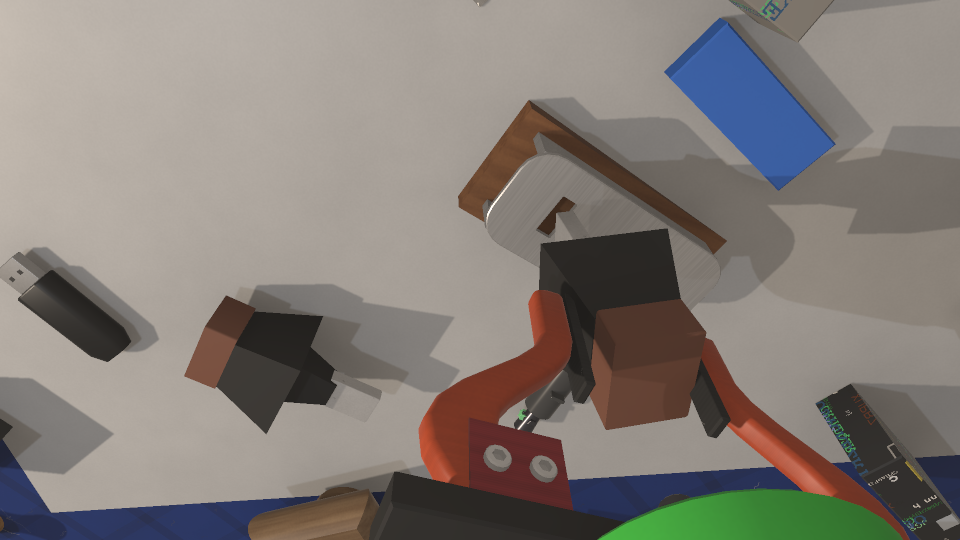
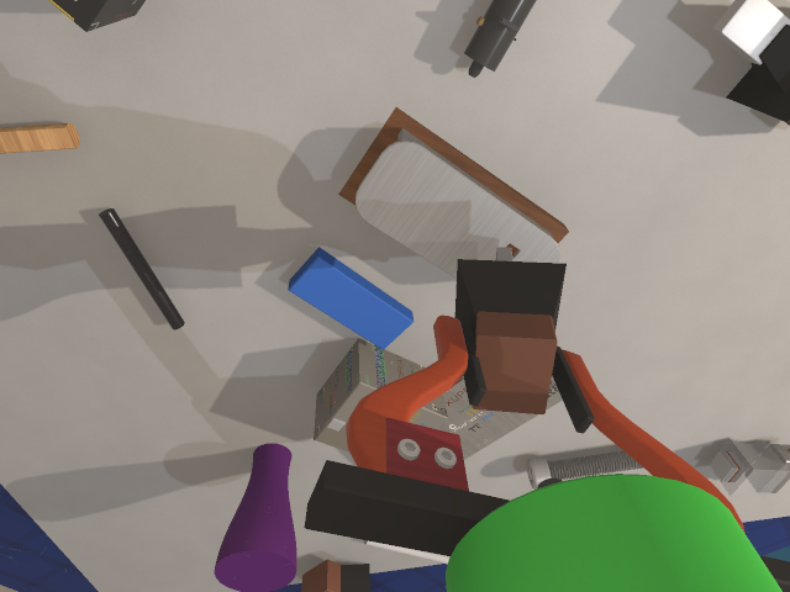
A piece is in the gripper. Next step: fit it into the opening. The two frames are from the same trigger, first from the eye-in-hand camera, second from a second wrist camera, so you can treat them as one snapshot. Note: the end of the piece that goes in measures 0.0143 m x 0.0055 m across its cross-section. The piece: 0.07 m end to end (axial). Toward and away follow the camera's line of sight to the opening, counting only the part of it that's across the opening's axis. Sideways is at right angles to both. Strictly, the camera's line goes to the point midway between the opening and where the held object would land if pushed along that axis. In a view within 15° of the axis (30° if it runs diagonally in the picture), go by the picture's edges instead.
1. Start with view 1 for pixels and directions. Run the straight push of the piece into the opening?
Not yet. Swing the piece's tail end 7° to the left and 3° nearer to the camera, pivoting on its tip. Turn it 36° clockwise, as seen from its tail end. Move the piece 0.8 mm to the left and 2.1 mm nearer to the camera. Then push it straight in.
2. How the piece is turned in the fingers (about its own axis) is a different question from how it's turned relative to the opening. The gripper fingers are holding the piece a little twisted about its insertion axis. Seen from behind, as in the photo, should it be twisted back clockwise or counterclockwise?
Clockwise
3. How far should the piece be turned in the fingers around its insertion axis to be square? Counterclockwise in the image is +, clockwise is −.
-22°
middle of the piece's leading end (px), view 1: [563, 230]
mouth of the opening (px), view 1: [556, 217]
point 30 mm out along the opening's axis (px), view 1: [572, 268]
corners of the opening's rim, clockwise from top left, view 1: [563, 196], [577, 205], [549, 238], [535, 230]
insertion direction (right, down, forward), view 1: [-0.05, -0.55, 0.84]
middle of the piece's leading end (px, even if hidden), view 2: [502, 263]
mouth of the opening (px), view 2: [503, 260]
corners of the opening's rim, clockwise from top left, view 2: [509, 243], [520, 250], [497, 277], [486, 269]
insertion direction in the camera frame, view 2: [0.00, -0.52, 0.85]
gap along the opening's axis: 5.6 mm
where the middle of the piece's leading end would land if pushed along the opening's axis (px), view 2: [500, 256]
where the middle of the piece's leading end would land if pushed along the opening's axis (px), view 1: [560, 222]
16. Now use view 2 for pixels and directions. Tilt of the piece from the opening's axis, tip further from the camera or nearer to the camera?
further
